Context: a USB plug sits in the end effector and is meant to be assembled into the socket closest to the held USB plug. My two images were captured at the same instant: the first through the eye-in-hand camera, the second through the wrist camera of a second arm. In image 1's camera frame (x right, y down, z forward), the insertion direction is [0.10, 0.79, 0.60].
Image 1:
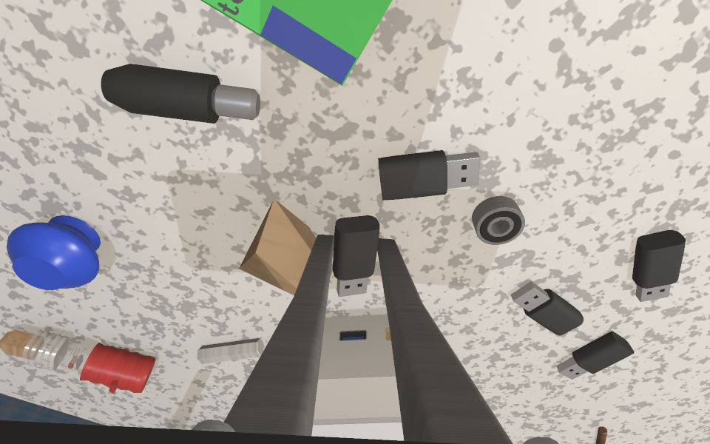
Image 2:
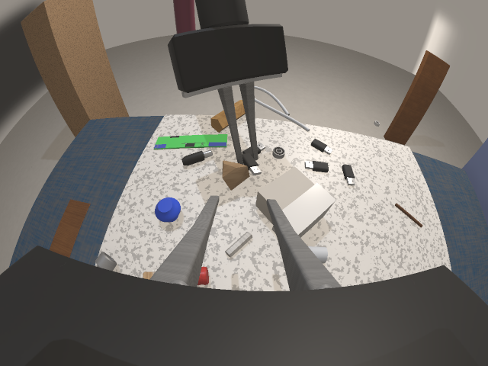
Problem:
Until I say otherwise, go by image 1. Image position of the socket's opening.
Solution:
(353, 335)

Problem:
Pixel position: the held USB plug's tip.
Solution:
(351, 291)

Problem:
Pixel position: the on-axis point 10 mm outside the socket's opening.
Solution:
(350, 321)

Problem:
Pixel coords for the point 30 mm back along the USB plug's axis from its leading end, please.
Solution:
(356, 237)

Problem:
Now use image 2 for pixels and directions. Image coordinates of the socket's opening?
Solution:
(271, 190)

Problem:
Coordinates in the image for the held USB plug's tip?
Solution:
(257, 173)

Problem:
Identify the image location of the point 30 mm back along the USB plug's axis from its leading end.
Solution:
(246, 158)

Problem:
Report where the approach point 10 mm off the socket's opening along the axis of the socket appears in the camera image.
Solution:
(266, 185)

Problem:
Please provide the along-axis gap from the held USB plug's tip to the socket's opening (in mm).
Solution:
30.5 mm

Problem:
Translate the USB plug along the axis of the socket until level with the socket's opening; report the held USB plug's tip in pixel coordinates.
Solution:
(273, 189)

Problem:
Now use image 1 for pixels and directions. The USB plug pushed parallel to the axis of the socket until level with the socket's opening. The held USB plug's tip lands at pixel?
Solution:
(358, 336)

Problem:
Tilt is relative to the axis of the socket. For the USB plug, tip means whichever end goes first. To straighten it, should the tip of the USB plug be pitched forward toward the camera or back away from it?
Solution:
The tip should be pitched forward toward the camera.

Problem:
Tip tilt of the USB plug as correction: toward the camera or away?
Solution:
As correction, the tip should be tilted 2° toward the camera.

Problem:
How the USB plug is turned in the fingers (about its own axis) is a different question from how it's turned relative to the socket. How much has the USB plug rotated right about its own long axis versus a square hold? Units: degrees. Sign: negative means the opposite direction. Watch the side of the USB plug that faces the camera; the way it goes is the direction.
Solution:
15

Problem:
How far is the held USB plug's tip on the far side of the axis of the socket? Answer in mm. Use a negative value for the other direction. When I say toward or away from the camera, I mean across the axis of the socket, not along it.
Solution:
-0.9

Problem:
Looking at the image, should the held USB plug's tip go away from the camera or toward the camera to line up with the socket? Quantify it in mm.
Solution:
away, 0.9 mm

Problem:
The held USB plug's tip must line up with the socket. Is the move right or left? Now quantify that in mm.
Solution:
left, 2.5 mm

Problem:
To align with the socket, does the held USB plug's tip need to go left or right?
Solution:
left

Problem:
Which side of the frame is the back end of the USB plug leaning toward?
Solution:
Right

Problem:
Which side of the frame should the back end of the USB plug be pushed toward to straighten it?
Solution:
Left

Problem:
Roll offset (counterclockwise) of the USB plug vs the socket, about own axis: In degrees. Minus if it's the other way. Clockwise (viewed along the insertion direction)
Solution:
15

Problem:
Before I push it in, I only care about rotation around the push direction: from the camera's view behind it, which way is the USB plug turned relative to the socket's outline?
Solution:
Counterclockwise

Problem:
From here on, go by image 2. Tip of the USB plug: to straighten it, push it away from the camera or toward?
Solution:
Away
